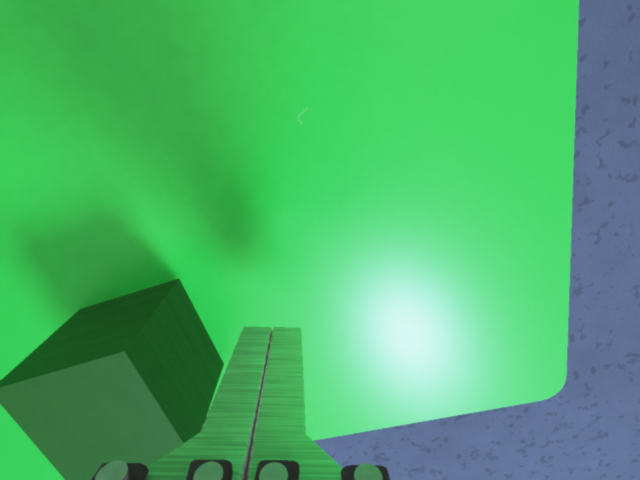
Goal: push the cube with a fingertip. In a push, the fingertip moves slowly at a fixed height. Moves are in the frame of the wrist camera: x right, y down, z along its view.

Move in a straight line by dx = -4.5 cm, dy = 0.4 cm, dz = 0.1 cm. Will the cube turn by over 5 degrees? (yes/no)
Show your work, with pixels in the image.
The push goes from (272, 360) to (117, 372).
In the image, it goes mostly left.
The center of mass is at (129, 374). Projected to the push's height, it's at (107, 407).
The push's line passes above the center of mass.
Pushing left, above the center of mass, turns it counterclockwise.
Answer: yes

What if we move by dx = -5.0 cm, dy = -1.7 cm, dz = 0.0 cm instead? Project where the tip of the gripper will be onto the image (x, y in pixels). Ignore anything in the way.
(97, 299)
